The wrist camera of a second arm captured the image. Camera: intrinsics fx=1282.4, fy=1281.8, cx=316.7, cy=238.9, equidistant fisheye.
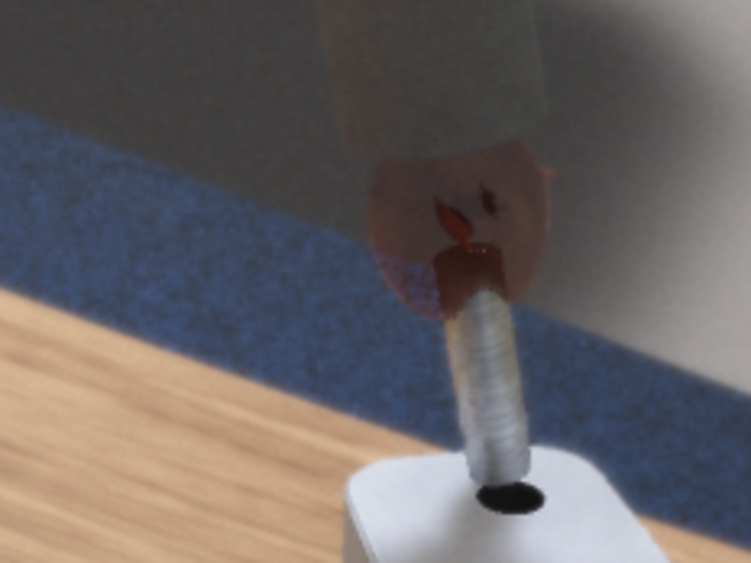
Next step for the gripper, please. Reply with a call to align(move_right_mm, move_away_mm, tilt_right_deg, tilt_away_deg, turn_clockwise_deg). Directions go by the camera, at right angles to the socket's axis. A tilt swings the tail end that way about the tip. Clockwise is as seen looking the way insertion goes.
align(0.8, -1.1, 11, 3, 0)
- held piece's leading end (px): (500, 470)
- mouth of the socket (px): (511, 497)
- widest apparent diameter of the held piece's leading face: 64 px
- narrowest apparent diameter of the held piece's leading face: 33 px
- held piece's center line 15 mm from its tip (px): (464, 238)
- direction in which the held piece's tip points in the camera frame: [0.19, 0.92, 0.33]
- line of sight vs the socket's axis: 60.0°
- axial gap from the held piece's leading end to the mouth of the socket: 1.2 mm
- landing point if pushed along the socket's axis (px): (498, 487)
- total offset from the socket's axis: 1.4 mm
